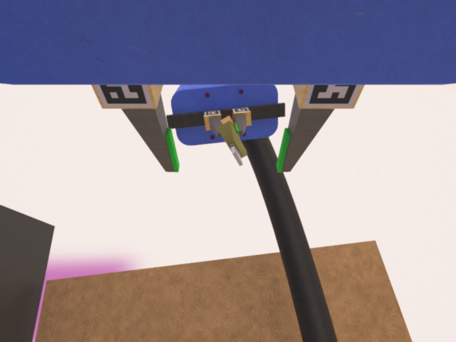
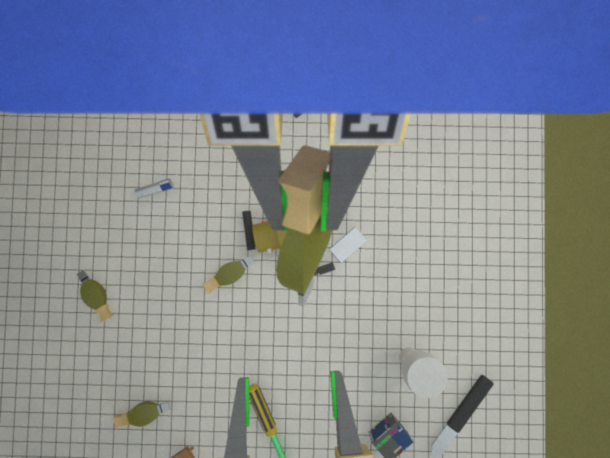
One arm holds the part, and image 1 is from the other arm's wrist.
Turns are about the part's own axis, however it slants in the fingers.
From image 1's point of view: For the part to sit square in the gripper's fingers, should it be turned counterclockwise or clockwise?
Clockwise
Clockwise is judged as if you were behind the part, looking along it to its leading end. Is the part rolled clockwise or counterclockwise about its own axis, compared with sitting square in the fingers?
Clockwise
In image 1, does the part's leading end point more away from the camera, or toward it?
Toward
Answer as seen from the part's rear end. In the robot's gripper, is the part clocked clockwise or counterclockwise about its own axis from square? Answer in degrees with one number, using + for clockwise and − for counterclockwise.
23.7
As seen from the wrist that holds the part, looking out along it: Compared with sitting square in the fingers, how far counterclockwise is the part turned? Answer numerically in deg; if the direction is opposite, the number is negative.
-23.7
